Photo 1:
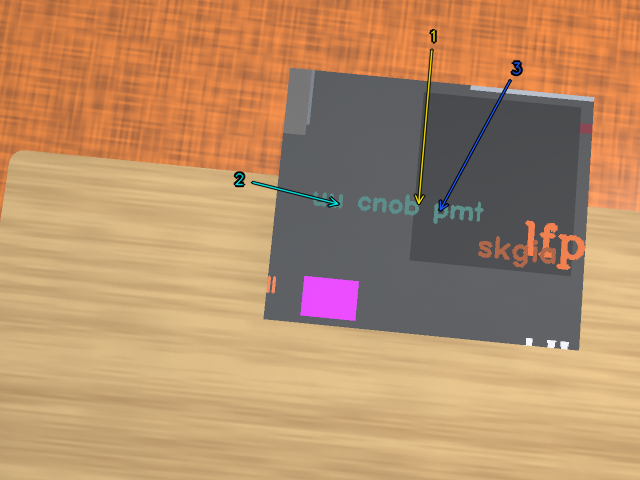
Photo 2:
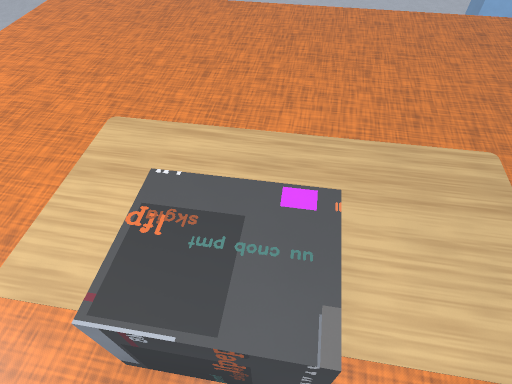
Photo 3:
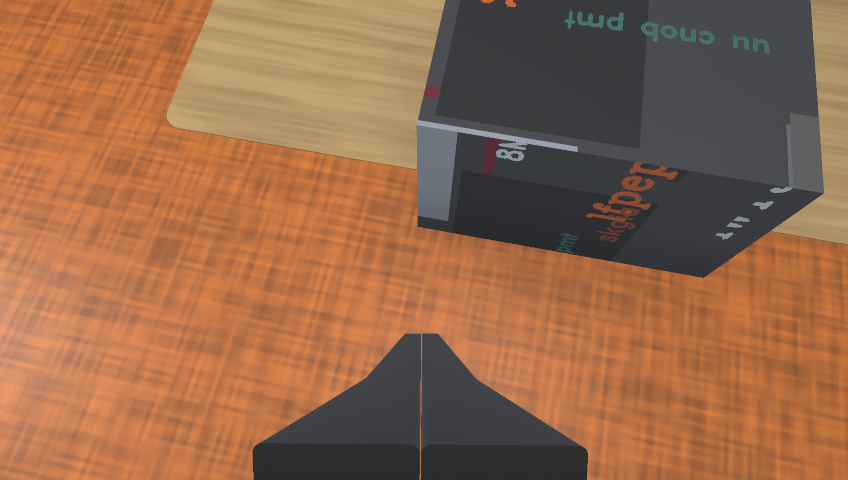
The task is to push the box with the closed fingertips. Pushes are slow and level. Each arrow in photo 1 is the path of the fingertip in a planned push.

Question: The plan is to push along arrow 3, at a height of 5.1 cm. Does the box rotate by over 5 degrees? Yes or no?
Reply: Yes
